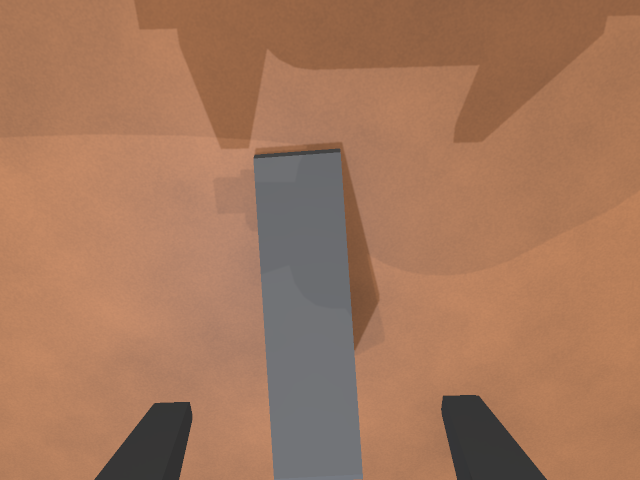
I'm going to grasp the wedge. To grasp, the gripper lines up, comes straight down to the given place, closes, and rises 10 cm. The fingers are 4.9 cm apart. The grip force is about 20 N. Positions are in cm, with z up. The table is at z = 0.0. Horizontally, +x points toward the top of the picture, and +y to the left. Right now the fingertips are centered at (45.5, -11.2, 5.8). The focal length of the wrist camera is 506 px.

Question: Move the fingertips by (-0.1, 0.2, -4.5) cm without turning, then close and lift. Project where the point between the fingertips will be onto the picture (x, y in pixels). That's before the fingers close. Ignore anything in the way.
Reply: (310, 281)

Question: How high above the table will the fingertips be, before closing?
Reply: 1.3 cm

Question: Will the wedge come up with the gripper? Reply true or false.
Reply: true

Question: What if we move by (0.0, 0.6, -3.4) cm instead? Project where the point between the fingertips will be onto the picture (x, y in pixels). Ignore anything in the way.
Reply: (293, 304)

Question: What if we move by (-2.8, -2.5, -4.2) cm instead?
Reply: (402, 363)

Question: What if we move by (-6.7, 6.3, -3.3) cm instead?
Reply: (116, 477)

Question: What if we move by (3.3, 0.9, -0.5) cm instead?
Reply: (263, 247)

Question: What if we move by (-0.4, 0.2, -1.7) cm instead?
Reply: (307, 359)

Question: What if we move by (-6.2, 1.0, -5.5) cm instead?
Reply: (289, 411)
